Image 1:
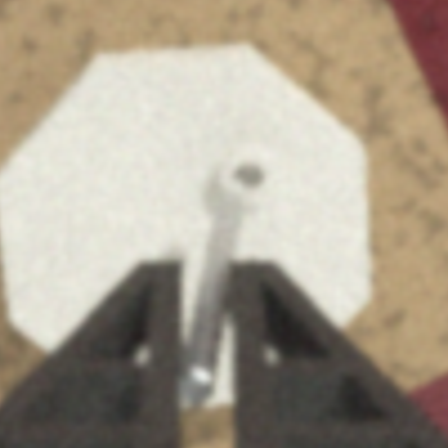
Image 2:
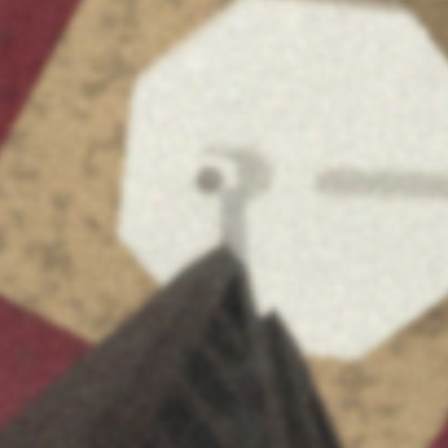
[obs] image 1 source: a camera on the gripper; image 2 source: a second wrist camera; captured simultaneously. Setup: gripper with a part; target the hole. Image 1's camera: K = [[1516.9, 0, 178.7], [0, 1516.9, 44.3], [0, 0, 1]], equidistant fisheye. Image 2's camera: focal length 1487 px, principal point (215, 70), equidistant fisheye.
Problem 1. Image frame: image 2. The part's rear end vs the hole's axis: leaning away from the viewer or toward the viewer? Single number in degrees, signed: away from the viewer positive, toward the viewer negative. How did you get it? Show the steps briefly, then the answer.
Tip at (232, 198)
10 mm back along its center line: (233, 232)
If it were straight, that would be at (231, 226)
The difference has a component of 6.2 px away from the viewer
At about 8.45 px/mm, that's 6.2 / 8.45 = 0.7 mm
Its rear end leans asin(0.7 / 10) = 4° that way, so its tip points toward the viewer
=> +4

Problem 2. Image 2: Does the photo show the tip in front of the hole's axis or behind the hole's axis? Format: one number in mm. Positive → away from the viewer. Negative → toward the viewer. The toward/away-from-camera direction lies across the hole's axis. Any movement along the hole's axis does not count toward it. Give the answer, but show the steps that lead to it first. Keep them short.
Image 2: tip at (232, 198), hole at (209, 181)
Image 1: tip at (230, 202), hole at (248, 176)
Let g be the gap along the axis, d the offset away from image 2's camera, and s the offset to the right in image 2
s ≈ 2.7 mm
In image 2 it looks 1.9 mm out along the axis: 0.3 g + 0.95 d - 0.02 s = 1.9
In image 1 it looks 2.8 mm out along the axis: 0.32 g - 0.63 d + 0.71 s = 2.8
Solving: g = 4.2 mm, d = 0.7 mm
=> +0.7
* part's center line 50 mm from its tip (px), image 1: (196, 383)
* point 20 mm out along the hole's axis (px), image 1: (254, 235)
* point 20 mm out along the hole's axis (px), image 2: (206, 237)
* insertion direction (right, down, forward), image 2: [0.02, -0.23, 0.97]
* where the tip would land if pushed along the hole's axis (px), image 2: (232, 187)
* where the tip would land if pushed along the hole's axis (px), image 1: (230, 190)

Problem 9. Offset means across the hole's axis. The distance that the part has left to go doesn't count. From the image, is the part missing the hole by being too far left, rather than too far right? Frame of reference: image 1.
Yes

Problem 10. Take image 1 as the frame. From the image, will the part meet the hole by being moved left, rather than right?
No

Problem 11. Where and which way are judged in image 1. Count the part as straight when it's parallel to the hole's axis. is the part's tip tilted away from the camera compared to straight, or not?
yes
